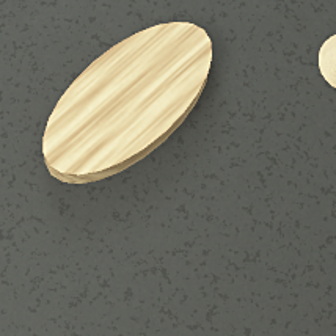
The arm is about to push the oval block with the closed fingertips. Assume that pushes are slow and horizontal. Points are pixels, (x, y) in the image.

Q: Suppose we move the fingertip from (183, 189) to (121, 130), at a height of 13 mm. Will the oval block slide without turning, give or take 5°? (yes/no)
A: no
